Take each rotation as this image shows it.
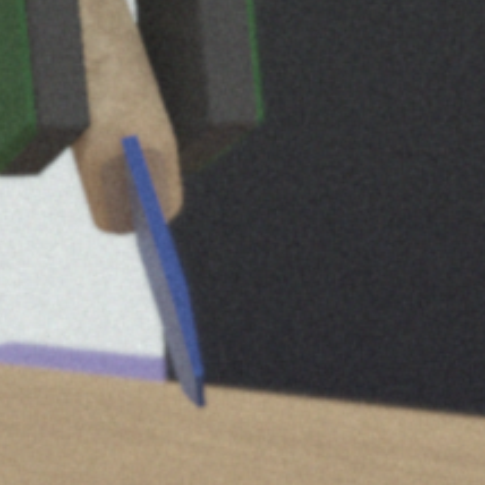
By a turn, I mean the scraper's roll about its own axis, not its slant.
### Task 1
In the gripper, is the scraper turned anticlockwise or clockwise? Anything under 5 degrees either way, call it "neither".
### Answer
anticlockwise
